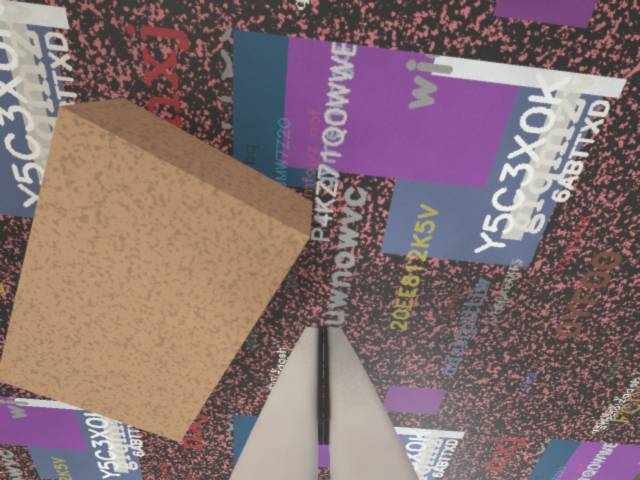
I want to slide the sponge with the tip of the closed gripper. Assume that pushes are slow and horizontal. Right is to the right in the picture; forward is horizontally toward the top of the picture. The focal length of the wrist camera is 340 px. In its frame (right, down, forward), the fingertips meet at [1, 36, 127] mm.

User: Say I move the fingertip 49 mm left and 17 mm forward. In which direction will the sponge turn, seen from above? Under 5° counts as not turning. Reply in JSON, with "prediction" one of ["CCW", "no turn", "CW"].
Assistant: {"prediction": "no turn"}

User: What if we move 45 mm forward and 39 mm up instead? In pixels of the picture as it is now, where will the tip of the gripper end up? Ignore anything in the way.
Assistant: [324, 300]

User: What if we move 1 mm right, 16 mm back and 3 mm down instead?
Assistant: [325, 361]
